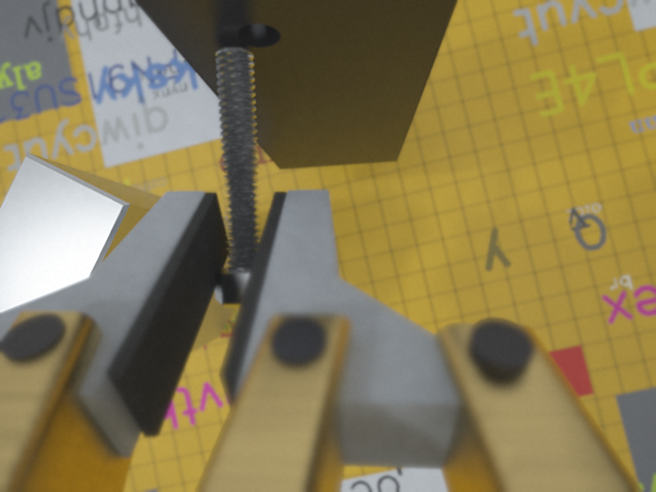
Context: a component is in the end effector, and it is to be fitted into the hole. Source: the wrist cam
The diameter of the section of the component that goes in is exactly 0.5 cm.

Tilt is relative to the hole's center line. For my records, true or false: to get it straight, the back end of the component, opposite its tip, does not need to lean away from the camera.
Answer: True
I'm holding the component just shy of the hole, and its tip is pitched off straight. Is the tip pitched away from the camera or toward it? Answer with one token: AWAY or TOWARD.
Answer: TOWARD
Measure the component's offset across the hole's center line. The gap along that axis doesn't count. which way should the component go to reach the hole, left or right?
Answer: right
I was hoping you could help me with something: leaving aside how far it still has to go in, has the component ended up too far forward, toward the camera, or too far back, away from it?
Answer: back
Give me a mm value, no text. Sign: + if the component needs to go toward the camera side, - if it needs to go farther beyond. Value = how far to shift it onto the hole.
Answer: 3
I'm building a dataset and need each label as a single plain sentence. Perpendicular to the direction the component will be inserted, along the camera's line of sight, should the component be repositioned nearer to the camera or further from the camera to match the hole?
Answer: It should be repositioned nearer to the camera.
